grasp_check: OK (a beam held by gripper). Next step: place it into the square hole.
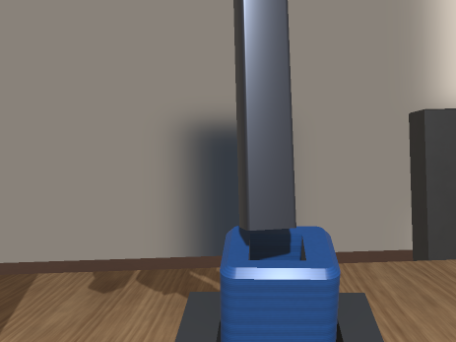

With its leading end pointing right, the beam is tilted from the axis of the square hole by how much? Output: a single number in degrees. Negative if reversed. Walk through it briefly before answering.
Leading end at [266, 227]
30 mm back along its center line: [262, 83]
If it were straight, that would be at [269, 81]
The difference has a component of 8.2 px left
At about 5.0 px/mm, that's 8.2 / 5.0 = 1.6 mm
Its rear end leans asin(1.6 / 30) = 3° that way, so its leading end points right
Answer: 3
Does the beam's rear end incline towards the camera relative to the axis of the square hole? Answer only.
no
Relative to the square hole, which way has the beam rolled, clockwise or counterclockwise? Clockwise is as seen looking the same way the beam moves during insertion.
counterclockwise
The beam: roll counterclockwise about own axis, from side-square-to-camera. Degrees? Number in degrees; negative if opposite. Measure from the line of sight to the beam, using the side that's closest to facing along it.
13
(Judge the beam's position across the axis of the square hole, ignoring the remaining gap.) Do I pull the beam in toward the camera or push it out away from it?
Pull it in toward the camera, 0.8 mm.
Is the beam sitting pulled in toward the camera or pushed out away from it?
Pushed out away from the camera, 0.8 mm.
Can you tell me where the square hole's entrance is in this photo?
[276, 246]
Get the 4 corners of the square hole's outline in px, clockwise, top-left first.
[250, 233], [302, 234], [306, 260], [248, 260]
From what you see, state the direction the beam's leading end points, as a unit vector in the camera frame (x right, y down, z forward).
[0.03, 0.99, -0.10]
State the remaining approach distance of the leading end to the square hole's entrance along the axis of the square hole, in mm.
3.8 mm
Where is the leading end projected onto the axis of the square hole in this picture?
[277, 229]
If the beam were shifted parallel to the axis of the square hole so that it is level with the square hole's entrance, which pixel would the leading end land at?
[266, 244]
